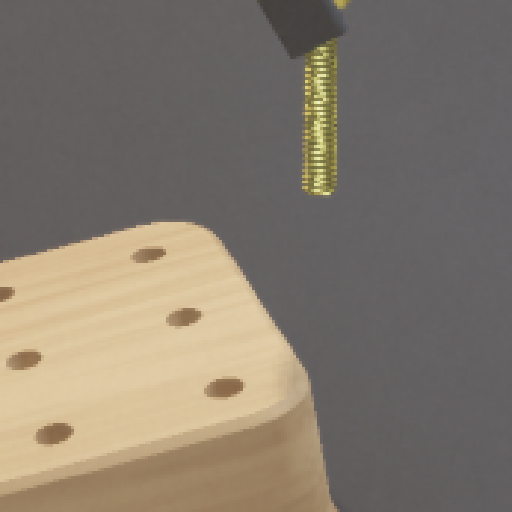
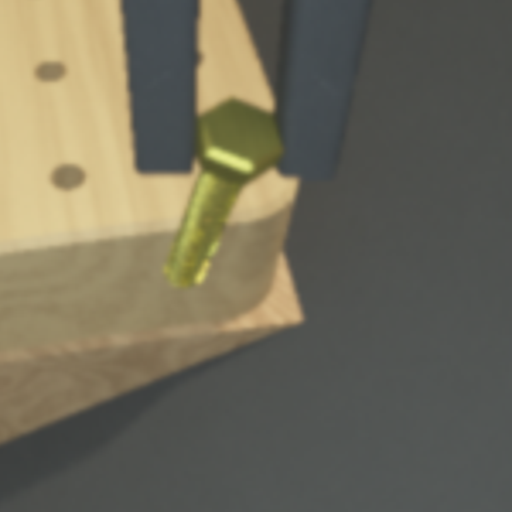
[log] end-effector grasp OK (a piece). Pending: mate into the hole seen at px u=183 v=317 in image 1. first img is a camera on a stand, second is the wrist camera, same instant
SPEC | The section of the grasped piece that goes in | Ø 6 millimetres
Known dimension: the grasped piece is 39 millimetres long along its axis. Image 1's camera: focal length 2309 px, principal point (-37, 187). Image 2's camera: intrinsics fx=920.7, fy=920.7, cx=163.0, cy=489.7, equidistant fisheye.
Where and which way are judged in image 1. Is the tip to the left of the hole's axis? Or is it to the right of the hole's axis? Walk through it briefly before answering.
Tip at (320, 191), hole at (183, 317)
Gap along the axis ≈ 9.7 mm
Pushed straight in, it lands at (328, 239)
Its miss has a component of 156.2 px right
Scale that way ≈ 5.7 px/mm
Offset = 156.2 / 5.7 = 27.4 mm
=> Right
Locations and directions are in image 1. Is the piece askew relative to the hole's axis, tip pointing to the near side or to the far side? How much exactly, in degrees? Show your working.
If it were straight, the piece would be seen about 65° from end-on
It's seen about 73° from end-on
Its tail end leans 73 - 65 = 8° to the far side, so its tip points to the near side
=> 8 deg to the near side
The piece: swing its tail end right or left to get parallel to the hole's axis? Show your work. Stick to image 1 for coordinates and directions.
Tip at (320, 191)
20 mm back along its center line: (321, 82)
If it were straight, that would be at (302, 89)
The difference has a component of 19.8 px right
At about 5.77 px/mm, that's 19.8 / 5.77 = 3.4 mm
Its tail end leans asin(3.4 / 20) = 10° that way, so its tip points left
=> Left
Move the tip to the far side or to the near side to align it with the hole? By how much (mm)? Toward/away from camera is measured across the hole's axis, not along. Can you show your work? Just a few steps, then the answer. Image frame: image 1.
Image 1: tip at (320, 191), hole at (183, 317)
Image 2: tip at (182, 271), hole at (67, 176)
Let g be the gap along the axis, d the offset away from image 1's camera, and s the offset to the right in image 1
s ≈ 27.4 mm
In image 1 it looks 17.3 mm out along the axis: 0.89 g + 0.46 d - 0.02 s = 17.3
In image 2 it looks 16.1 mm across the axis (right is positive): 0.99 d - 0.13 s = 16.1
Solving: g = 9.8 mm, d = 19.9 mm
=> 19.9 mm to the near side
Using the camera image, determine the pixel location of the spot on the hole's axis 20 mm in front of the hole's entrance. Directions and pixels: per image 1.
(163, 214)
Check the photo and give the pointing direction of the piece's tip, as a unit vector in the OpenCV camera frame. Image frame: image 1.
[0.04, 0.96, 0.29]
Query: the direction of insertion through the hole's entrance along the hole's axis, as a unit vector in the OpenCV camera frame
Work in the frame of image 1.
[0.21, 0.89, 0.40]
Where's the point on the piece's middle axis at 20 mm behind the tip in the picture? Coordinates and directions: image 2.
(209, 208)
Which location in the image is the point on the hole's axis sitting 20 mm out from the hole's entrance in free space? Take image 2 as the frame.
(61, 96)
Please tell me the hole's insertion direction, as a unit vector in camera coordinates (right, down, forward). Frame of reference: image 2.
[-0.03, 0.37, 0.93]
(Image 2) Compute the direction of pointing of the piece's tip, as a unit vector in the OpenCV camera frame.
[-0.15, 0.20, 0.97]
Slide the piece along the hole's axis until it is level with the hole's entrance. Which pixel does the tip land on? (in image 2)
(179, 306)
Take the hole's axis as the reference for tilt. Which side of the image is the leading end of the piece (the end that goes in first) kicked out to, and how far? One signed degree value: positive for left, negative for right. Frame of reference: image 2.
7°
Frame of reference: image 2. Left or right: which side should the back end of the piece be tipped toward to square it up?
Left
